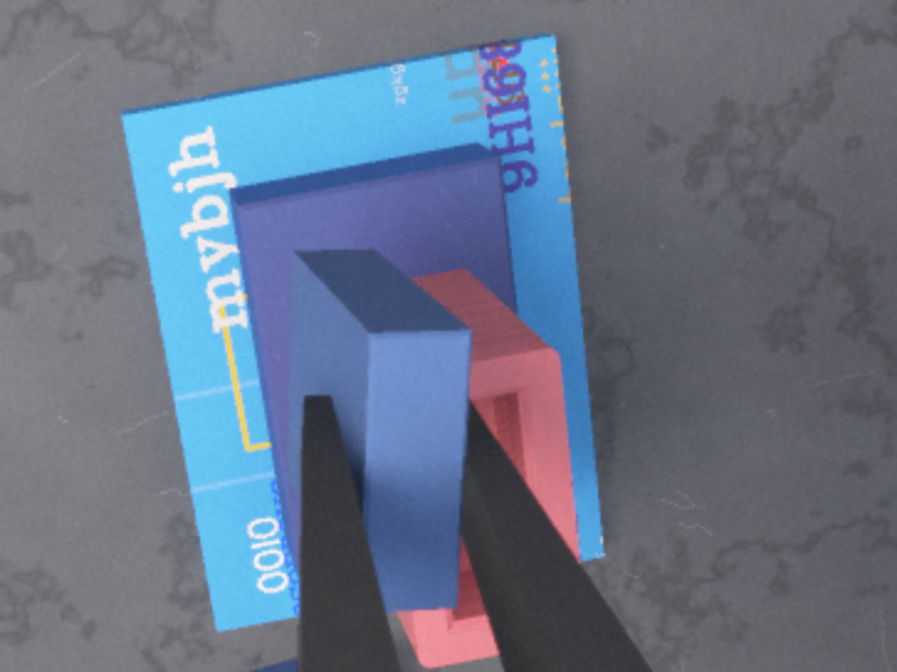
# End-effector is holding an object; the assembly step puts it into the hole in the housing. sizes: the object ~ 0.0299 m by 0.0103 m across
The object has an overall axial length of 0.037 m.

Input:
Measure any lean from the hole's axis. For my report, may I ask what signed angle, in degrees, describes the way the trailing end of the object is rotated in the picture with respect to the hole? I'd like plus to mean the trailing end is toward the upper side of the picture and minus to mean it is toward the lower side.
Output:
+1.8°
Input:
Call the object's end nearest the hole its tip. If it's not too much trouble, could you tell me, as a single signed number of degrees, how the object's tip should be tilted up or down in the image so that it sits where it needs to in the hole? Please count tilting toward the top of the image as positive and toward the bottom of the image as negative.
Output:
+1.8°
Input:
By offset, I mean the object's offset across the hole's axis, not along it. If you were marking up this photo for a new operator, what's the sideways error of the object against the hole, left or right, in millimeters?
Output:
Left, 22 mm
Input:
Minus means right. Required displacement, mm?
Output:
-22 mm
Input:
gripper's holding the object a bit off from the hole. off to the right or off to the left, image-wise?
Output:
to the left
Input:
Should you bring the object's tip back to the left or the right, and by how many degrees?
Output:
The right, 2.4°
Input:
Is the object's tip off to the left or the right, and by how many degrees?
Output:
The left, 2.4°
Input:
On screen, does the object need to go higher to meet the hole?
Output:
No
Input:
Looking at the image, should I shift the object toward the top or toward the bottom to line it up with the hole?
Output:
Shift it toward the bottom of the image.
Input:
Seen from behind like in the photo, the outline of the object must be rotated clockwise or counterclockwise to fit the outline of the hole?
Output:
counterclockwise
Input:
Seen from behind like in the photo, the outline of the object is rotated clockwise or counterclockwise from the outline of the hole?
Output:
clockwise
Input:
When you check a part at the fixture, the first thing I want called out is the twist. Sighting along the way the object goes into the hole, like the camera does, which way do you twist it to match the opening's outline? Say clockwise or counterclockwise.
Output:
counterclockwise
